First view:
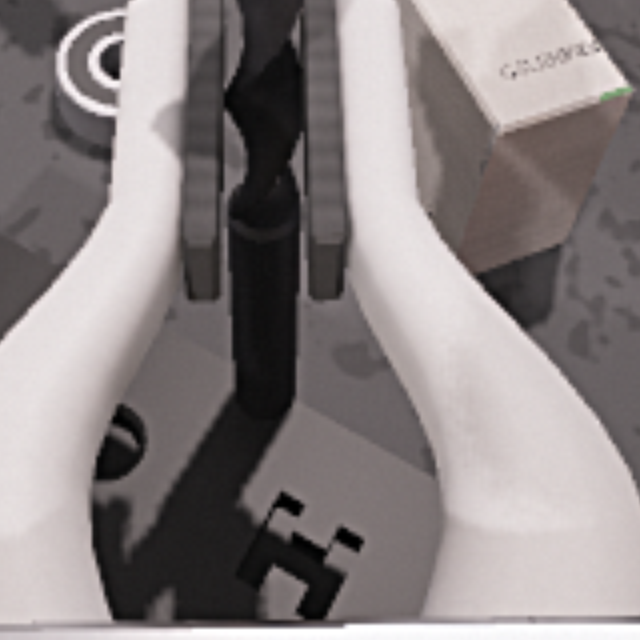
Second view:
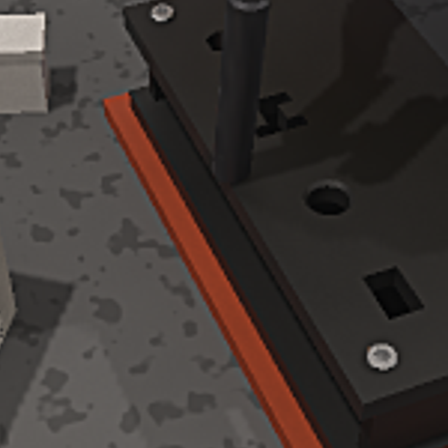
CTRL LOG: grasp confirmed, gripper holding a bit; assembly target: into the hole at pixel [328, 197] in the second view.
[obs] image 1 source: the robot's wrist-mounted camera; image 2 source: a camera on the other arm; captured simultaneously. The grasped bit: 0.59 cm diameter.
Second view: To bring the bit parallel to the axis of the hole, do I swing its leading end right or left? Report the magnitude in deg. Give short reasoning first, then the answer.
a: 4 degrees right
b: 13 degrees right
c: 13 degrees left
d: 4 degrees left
Leading end at (231, 171)
30 mm back along its center line: (246, 14)
If it were straight, that would be at (232, 7)
The difference has a component of 14.5 px right
At about 7.45 px/mm, that's 14.5 / 7.45 = 1.9 mm
Its top leans asin(1.9 / 30) = 4° that way, so its leading end points left
So: a
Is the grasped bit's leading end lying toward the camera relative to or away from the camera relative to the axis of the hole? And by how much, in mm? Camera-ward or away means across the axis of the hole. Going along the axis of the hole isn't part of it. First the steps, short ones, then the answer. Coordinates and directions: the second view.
The second view: leading end at (231, 171), hole at (328, 197)
The first view: leading end at (265, 393), hole at (105, 440)
Let g be the gap along the axis, d the offset away from the second view's camera, and s the offset to the right in the second view
s ≈ -15.1 mm
In the second view it looks 2.6 mm out along the axis: 0.72 g + 0.69 d + 0.04 s = 2.6
In the first view it looks 3.1 mm out along the axis: 0.39 g - 0.81 d - 0.43 s = 3.1
Solving: g = 0.3 mm, d = 4.3 mm
So: Away, 4.3 mm
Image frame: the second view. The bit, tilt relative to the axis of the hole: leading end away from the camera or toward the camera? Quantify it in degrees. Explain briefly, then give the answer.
If it were straight, the bit would be seen about 47° from end-on
It's seen about 44° from end-on
Its top leans 47 - 44 = 3° toward the camera, so its leading end points away from the camera
So: Away, 3 degrees
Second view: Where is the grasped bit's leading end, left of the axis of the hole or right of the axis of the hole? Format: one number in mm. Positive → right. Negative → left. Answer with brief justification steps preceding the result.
Leading end at (231, 171), hole at (328, 197)
Gap along the axis ≈ 0.3 mm
Pushed straight in, it lands at (231, 173)
Its miss has a component of 99.0 px left
Scale that way ≈ 6.54 px/mm
Offset = 99.0 / 6.54 = 15.1 mm
So: -15.1
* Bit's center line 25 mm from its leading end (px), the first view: (264, 260)
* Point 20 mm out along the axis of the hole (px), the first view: (102, 340)
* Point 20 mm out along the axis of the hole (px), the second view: (339, 93)
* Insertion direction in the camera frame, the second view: [0.03, 0.62, 0.79]
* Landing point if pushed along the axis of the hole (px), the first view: (264, 395)
